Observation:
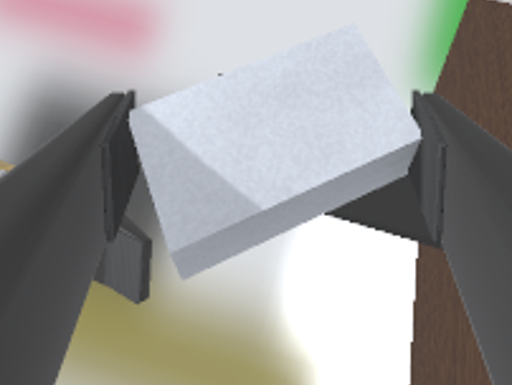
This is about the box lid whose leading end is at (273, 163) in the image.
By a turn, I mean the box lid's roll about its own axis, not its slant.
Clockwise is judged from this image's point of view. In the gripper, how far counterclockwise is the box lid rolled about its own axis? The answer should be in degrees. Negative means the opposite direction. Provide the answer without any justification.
24
